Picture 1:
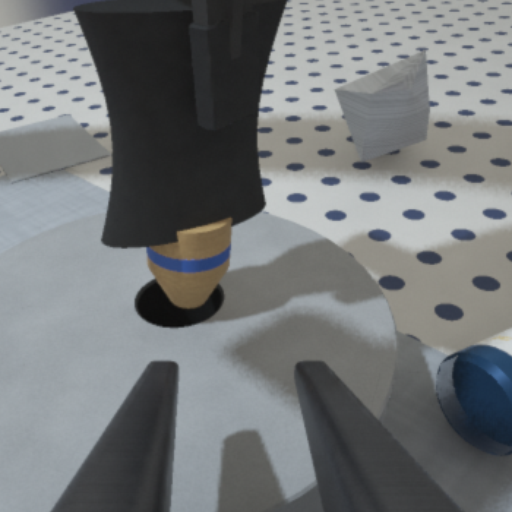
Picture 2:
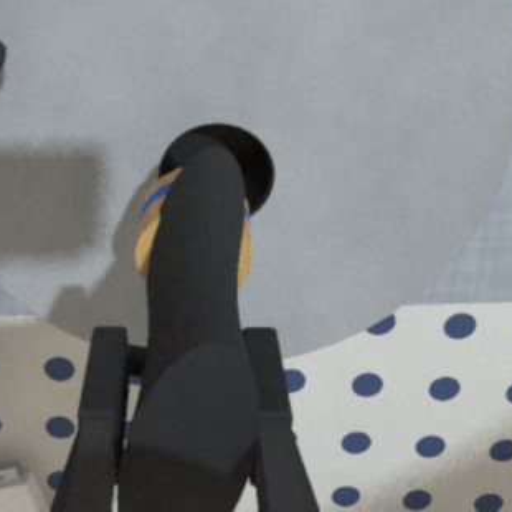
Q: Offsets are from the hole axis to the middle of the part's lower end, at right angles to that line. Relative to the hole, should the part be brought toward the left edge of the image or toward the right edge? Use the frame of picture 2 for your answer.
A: It should be brought toward the right edge.

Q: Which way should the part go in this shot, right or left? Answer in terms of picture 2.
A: It should go right.

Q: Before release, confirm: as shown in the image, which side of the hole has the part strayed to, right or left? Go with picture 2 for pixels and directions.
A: Left

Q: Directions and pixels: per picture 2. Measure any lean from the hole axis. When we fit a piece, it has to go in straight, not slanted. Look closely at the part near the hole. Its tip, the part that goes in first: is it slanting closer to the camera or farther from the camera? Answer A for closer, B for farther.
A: A

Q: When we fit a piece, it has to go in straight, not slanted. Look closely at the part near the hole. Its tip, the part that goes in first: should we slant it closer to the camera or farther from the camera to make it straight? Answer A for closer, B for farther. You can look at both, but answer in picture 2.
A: B

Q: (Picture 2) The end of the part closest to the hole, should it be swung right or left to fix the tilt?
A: It should be swung left.
